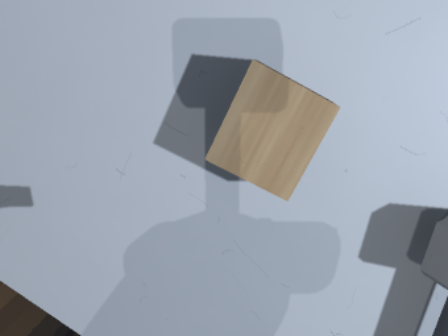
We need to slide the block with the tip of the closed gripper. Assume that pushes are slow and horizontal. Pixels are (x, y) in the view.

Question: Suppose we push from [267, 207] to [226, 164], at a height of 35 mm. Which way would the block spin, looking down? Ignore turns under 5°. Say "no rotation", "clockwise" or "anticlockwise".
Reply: clockwise
